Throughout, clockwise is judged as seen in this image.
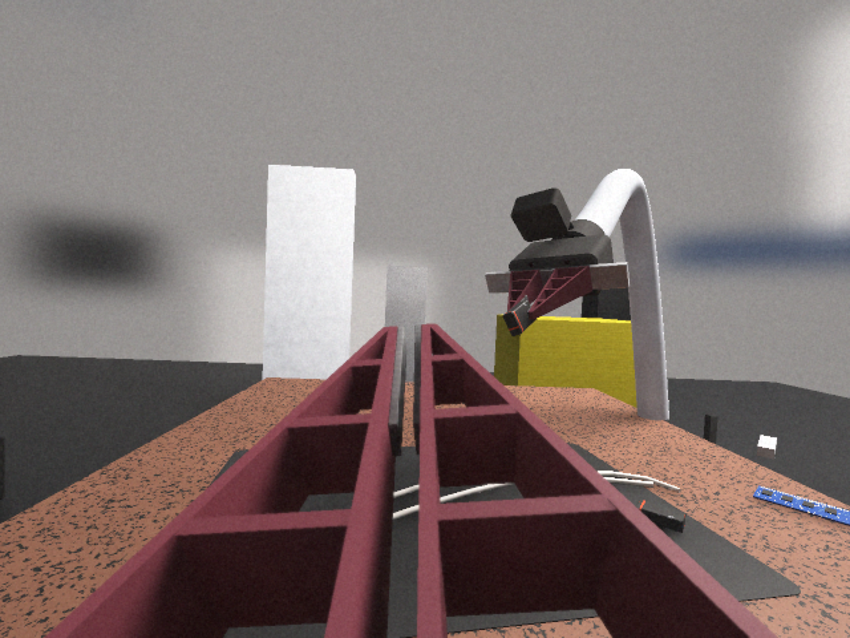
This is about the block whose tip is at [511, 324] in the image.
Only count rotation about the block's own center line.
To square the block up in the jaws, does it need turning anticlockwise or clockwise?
clockwise
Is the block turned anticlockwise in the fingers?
yes
